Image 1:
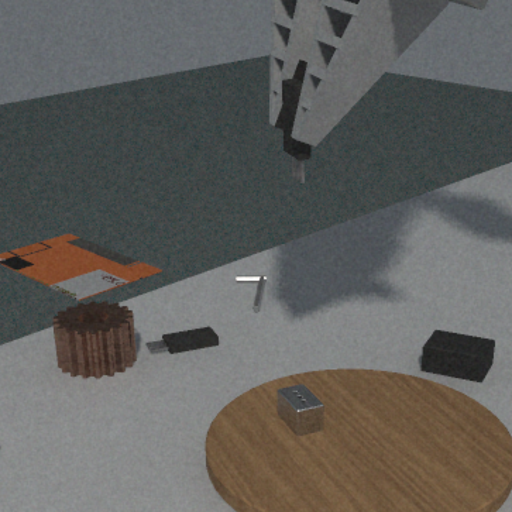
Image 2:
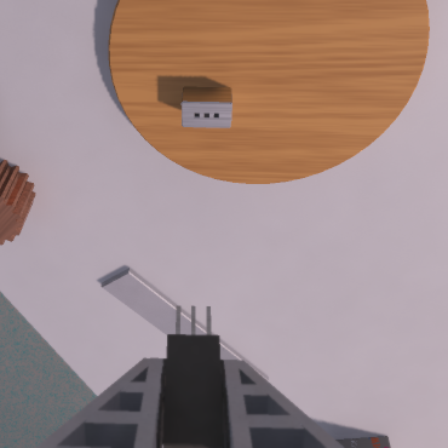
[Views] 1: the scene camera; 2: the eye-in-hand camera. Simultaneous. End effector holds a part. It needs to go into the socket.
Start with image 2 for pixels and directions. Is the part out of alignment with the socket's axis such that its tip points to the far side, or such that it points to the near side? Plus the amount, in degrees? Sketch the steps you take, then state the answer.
If it were straight, the part would be seen about 54° from end-on
It's seen about 56° from end-on
Its tail end leans 56 - 54 = 2° to the far side, so its tip points to the near side
So: near side, 2°
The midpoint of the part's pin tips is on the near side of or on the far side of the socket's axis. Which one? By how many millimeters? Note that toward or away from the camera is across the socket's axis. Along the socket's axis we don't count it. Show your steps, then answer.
Image 2: tip at [193, 307], socket at [206, 115]
Image 1: tip at [297, 179], socket at [300, 396]
Let g be the gap along the axis, d the offset away from image 2's camera, and s the offset to the right in image 2
s ≈ -1.3 mm
In image 2 it looks 45.0 mm out along the axis: 0.54 g + 0.84 d + 0.01 s = 45.0
In image 1 it looks 71.1 mm out along the axis: 0.87 g - 0.2 d - 0.44 s = 71.1
Solving: g = 81.4 mm, d = 1.3 mm
So: far side, 1.3 mm
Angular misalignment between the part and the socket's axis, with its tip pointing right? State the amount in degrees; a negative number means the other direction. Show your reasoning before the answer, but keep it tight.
Tip at [193, 307]
20 mm back along its center line: [193, 391]
If it were straight, that would be at [189, 389]
The difference has a component of 3.9 px right
At about 4.89 px/mm, that's 3.9 / 4.89 = 0.8 mm
Its tail end leans asin(0.8 / 20) = 2° that way, so its tip points left
So: -2
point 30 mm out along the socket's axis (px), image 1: [301, 322]
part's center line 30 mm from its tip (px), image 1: [296, 86]
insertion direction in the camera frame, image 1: [0.02, 0.88, 0.47]
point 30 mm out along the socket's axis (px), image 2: [204, 168]
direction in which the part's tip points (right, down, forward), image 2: [0.04, -0.64, 0.76]
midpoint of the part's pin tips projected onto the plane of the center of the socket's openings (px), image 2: [202, 118]
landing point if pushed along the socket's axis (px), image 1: [296, 395]
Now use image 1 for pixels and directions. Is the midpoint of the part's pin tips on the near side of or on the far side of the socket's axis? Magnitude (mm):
far side, 0.7 mm
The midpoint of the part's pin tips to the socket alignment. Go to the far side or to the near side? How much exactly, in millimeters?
near side, 0.7 mm
